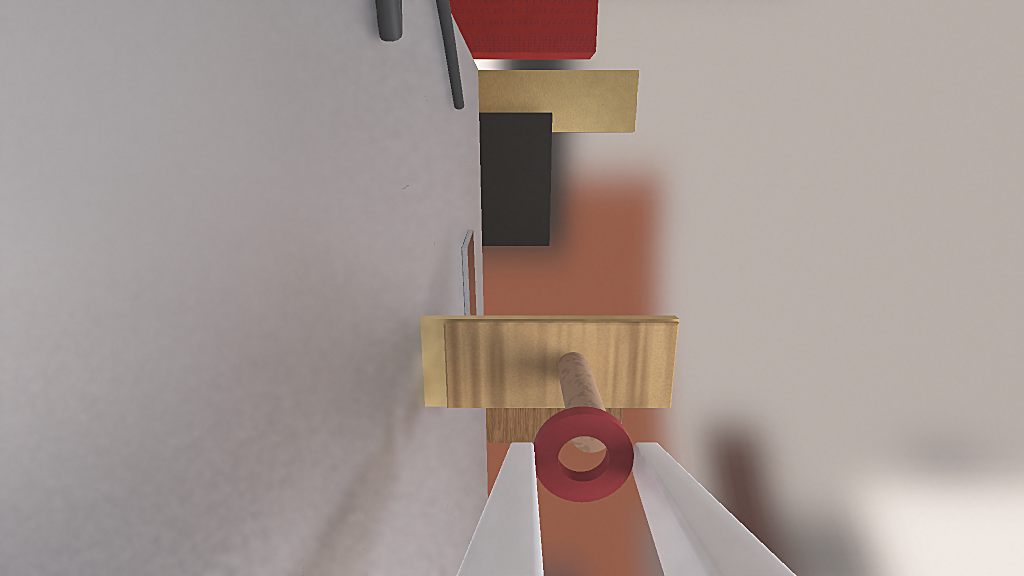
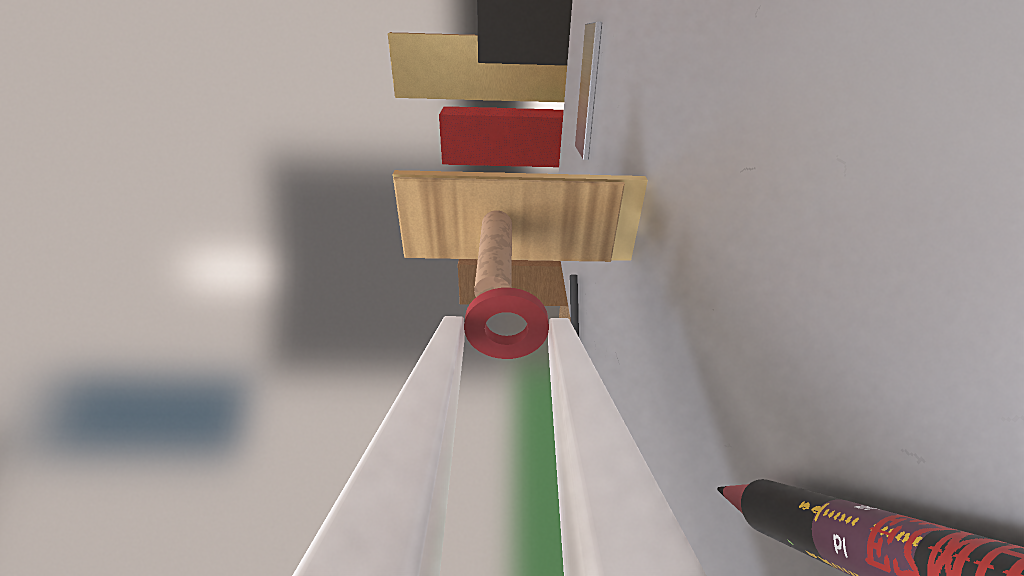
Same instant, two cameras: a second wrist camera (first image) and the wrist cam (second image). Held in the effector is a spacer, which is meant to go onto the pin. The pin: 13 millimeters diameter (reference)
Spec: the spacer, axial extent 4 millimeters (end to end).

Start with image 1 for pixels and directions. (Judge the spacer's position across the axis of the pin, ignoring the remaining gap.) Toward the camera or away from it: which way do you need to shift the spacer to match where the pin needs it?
Away

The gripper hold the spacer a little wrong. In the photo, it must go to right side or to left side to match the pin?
Right side

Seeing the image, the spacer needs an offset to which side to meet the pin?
The right

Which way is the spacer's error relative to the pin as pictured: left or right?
Left
